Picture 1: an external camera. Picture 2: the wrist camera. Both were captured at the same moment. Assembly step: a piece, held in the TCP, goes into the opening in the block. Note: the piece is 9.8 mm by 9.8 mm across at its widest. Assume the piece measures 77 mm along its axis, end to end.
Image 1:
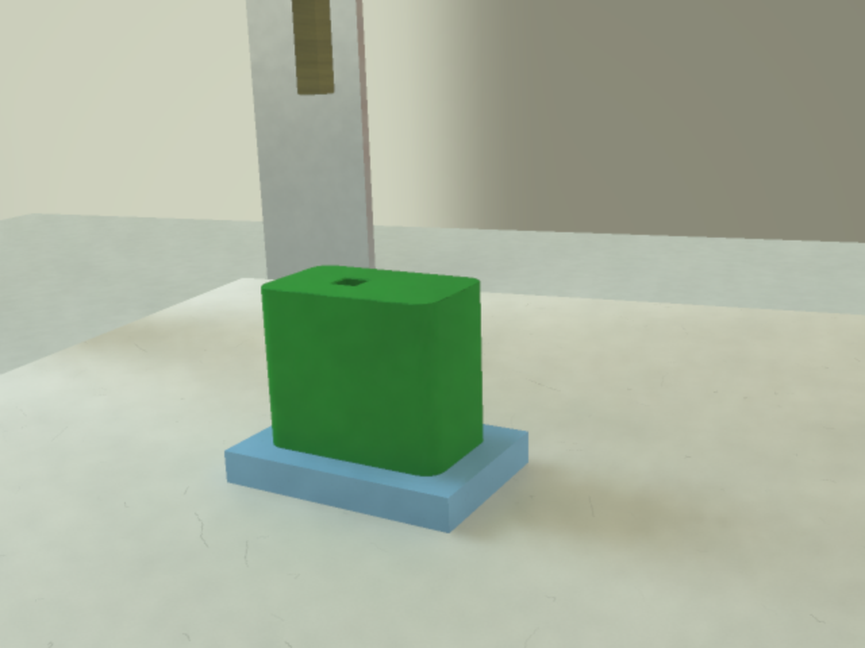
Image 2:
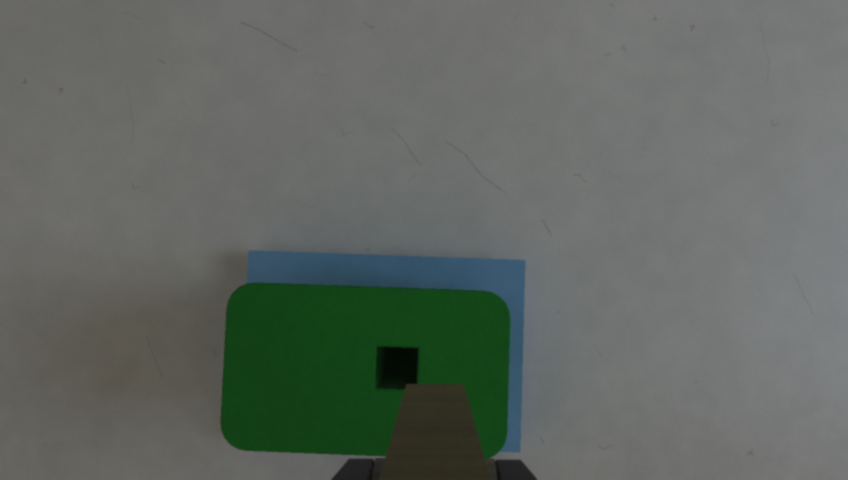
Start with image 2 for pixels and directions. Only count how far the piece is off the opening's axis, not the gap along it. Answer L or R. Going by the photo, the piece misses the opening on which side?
R
